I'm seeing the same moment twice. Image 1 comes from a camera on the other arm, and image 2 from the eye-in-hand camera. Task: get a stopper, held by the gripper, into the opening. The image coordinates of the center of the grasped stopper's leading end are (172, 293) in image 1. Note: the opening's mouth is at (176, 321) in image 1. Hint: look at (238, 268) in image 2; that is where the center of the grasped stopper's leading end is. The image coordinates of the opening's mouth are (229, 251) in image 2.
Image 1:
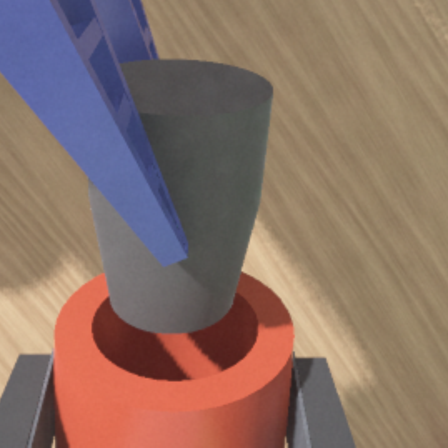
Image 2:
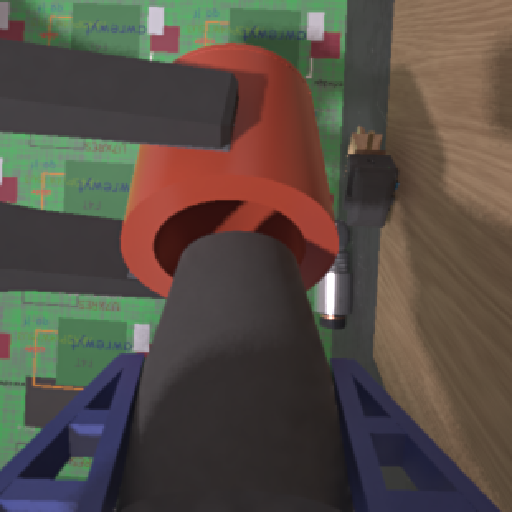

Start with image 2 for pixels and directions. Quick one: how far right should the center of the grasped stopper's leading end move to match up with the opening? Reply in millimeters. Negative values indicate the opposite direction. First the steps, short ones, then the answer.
Leading end at (238, 268), opening at (229, 251)
Gap along the axis ≈ 4.9 mm
Pushed straight in, it lands at (238, 248)
Its miss has a component of 8.8 px right
Scale that way ≈ 4.75 px/mm
Offset = 8.8 / 4.75 = 1.9 mm
Final answer: -1.9
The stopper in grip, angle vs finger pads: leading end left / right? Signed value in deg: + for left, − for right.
0
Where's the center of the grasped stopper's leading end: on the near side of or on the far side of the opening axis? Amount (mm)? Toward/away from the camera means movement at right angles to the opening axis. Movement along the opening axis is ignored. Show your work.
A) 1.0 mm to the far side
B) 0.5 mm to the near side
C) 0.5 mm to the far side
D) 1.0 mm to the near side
Image 2: leading end at (238, 268), opening at (229, 251)
Image 1: leading end at (172, 293), opening at (176, 321)
Let g be the gap along the axis, d the offset away from image 2's camera, and s the offset to the right in image 2
s ≈ 1.9 mm
In image 2 it looks 3.4 mm out along the axis: 0.8 g + 0.6 d - 0.01 s = 3.4
In image 1 it looks -1.0 mm across the axis (right is positive): 1.0 d - 0.01 s = -1.0
Solving: g = 5.0 mm, d = -1.0 mm
Final answer: D
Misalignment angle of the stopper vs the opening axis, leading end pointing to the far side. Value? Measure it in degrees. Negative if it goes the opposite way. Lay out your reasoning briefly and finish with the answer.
If it were straight, the stopper would be seen about 55° from end-on
It's seen about 55° from end-on
Its rear end leans 55 - 55 = 0°
Final answer: 0
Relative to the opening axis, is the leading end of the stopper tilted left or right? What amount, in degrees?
right, 1°
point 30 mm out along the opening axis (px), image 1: (181, 178)
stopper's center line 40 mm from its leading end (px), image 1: (178, 98)
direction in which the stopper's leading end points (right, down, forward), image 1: [-0.05, 0.97, 0.24]
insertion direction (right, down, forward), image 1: [-0.05, 0.97, 0.23]
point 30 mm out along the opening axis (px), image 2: (227, 401)
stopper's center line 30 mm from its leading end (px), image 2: (235, 431)
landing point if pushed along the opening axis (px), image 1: (171, 315)
